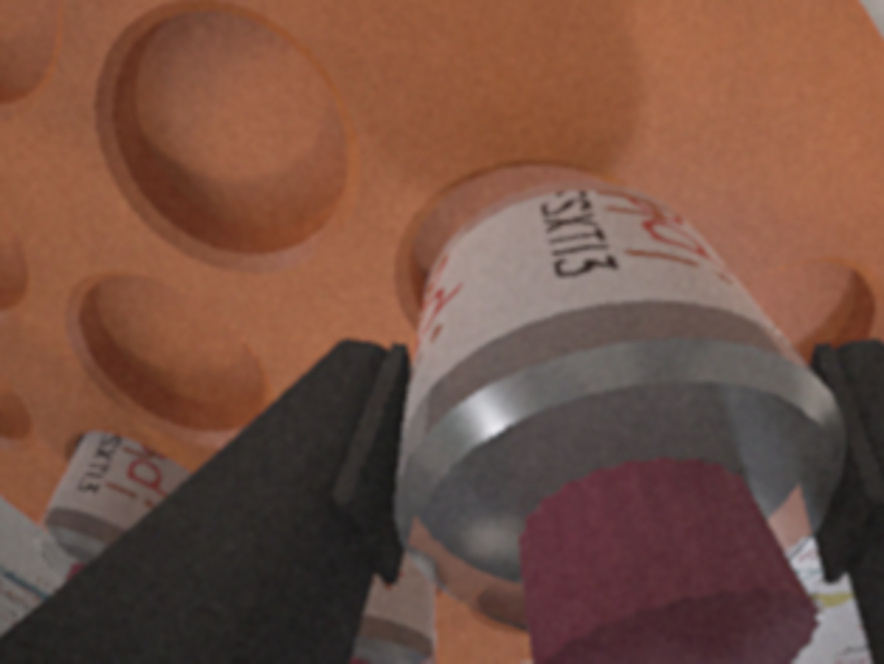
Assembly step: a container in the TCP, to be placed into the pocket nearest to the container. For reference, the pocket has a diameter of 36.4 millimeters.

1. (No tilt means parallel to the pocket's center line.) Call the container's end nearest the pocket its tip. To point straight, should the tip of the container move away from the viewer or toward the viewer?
toward

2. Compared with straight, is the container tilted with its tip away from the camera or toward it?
It's tilted with its tip away from the camera.

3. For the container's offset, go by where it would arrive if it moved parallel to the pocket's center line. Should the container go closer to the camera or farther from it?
Farther

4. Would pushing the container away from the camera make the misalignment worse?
No

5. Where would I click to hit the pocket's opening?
(536,284)

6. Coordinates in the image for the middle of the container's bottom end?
(573,310)

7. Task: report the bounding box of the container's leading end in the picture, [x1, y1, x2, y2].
[442, 192, 698, 408]

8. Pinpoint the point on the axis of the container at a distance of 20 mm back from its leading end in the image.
(602,414)

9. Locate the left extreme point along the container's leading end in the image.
(445,329)

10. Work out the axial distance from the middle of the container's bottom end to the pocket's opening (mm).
15.6 mm

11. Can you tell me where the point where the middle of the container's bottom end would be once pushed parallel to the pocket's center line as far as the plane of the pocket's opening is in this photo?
(558,241)
